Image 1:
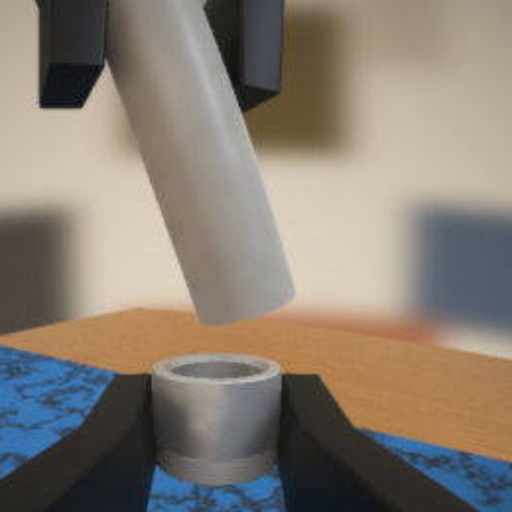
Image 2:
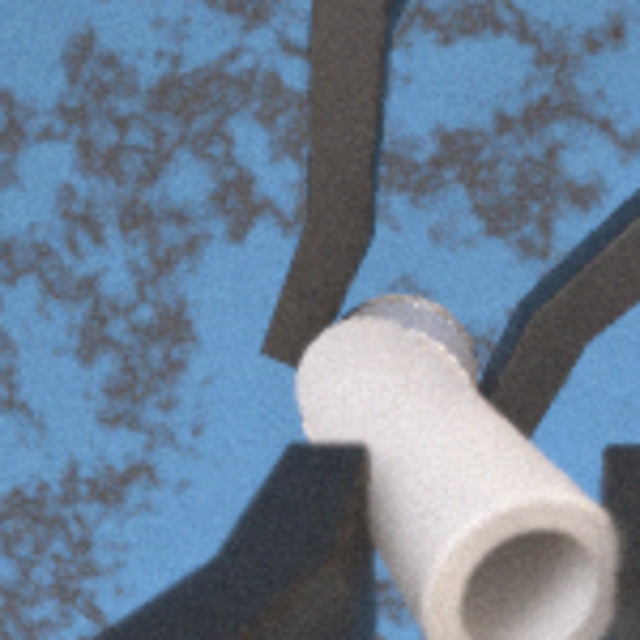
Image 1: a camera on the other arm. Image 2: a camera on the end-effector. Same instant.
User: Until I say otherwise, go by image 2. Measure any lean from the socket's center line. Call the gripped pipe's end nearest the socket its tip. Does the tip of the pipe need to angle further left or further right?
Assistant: Further right
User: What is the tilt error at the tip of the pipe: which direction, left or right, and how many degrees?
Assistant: Left, 19.0°
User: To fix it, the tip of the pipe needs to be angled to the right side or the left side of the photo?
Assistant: It needs to be angled to the right side.
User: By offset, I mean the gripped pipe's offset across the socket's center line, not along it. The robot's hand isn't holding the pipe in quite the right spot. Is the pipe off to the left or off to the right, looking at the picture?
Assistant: It's off to the left.
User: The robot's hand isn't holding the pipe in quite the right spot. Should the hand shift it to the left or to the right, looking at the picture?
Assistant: It should shift it to the right.
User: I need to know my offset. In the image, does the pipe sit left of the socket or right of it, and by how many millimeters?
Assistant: Left of it, 5.2 mm
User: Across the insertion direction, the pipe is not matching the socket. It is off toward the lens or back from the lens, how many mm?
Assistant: Toward the lens, 9.5 mm.
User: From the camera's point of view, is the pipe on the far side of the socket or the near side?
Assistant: The near side
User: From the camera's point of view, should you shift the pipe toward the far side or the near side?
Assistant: The far side
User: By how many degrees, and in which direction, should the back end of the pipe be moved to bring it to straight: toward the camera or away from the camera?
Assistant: 7.2°, away from the camera
